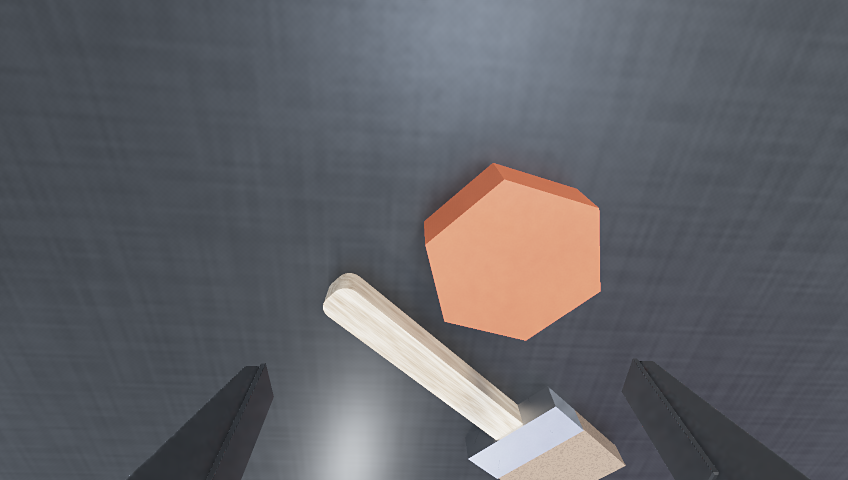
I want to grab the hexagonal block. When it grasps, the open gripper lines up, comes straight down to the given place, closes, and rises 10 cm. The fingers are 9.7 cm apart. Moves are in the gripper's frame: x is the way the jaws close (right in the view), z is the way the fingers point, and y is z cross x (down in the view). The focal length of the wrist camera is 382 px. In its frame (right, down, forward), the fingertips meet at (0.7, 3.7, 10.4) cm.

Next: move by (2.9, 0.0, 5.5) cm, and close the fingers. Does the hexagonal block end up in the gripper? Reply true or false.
true

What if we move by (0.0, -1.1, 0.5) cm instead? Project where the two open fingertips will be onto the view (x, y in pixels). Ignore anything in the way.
(269, 335) and (626, 331)

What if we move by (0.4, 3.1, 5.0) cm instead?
(332, 339) and (559, 336)

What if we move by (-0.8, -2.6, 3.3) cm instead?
(266, 237) and (571, 236)

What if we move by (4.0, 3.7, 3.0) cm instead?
(417, 387) and (665, 383)

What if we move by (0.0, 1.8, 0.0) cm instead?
(281, 425) and (611, 420)

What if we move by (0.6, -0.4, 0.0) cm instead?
(292, 370) and (652, 365)

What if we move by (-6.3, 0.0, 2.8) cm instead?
(104, 315) and (399, 312)
